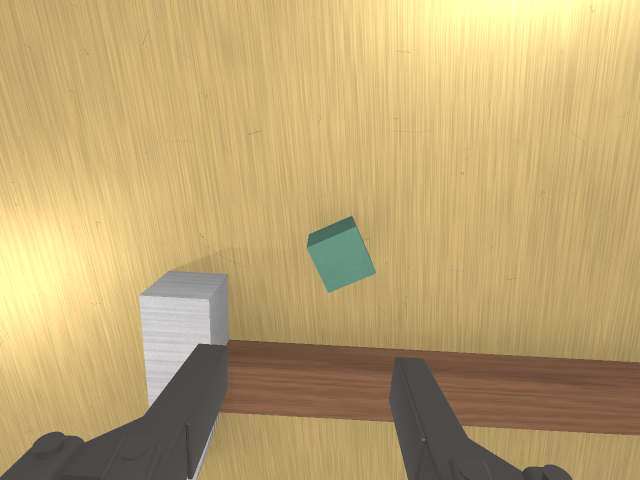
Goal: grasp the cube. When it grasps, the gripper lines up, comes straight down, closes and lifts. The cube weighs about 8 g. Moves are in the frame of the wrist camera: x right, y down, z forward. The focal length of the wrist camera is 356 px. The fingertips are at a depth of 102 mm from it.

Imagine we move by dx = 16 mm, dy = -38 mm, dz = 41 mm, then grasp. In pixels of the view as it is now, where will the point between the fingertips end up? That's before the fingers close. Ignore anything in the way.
(353, 240)

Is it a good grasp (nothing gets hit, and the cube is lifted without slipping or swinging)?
Yes.
